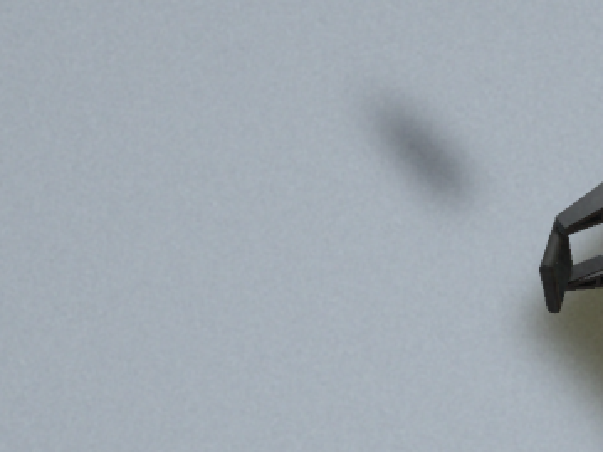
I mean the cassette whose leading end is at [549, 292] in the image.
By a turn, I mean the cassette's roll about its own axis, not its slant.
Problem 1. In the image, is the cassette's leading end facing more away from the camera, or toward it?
toward

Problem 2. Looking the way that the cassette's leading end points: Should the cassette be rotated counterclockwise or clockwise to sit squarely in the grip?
counterclockwise
